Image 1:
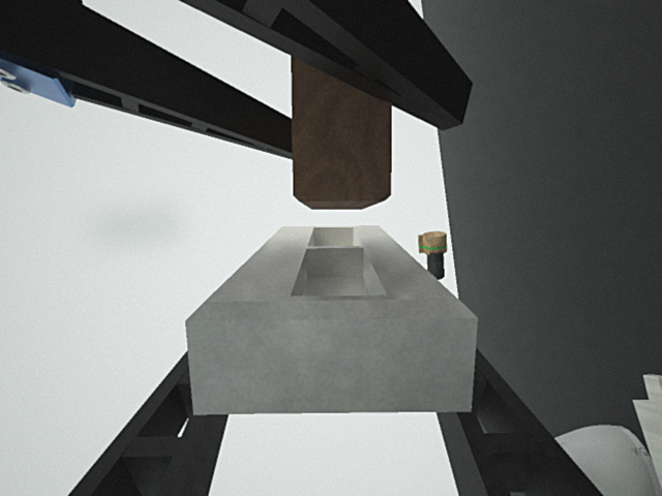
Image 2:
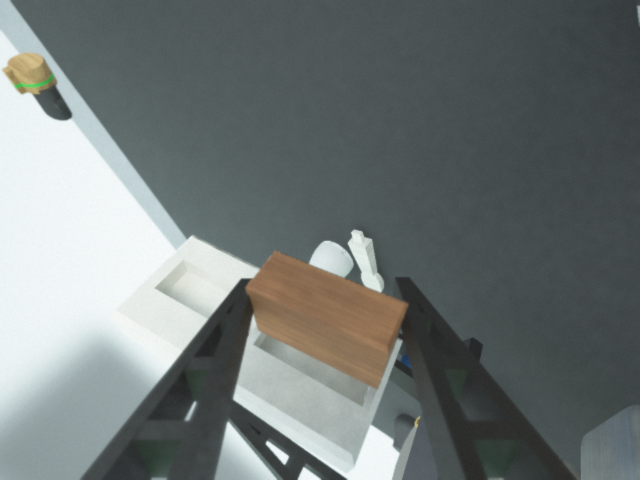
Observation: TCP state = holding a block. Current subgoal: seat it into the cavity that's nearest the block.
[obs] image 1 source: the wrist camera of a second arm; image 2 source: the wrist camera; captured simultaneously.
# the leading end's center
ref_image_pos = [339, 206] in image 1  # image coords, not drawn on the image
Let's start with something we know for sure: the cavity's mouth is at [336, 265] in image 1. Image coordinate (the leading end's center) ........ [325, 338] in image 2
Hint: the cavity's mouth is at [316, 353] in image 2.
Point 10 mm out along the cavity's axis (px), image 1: [336, 214]
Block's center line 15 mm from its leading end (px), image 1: [338, 123]
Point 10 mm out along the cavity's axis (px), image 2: [319, 340]
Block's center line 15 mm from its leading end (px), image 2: [325, 310]
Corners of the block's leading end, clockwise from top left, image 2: [283, 299], [391, 347], [375, 387], [262, 330]
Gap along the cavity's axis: 12 mm
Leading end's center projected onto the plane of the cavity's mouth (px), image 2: [321, 354]
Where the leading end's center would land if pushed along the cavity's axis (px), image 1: [339, 267]

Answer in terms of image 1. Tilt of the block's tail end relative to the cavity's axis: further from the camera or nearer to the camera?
Further

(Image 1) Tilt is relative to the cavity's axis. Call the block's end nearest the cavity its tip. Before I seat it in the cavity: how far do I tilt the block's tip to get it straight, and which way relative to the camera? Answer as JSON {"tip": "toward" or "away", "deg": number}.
{"tip": "away", "deg": 7}

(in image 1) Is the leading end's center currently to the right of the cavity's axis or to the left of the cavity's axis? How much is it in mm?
Right, 1 mm

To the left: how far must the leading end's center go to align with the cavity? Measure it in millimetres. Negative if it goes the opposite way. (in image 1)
1

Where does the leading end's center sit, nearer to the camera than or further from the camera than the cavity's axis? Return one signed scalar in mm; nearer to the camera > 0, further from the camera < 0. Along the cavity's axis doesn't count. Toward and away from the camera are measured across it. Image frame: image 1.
1

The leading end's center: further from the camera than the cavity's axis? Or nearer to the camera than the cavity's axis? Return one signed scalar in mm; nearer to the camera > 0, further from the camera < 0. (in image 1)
1

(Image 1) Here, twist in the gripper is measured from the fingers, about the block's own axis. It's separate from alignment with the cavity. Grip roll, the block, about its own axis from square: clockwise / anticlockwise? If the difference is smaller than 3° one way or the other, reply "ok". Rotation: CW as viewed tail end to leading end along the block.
Clockwise
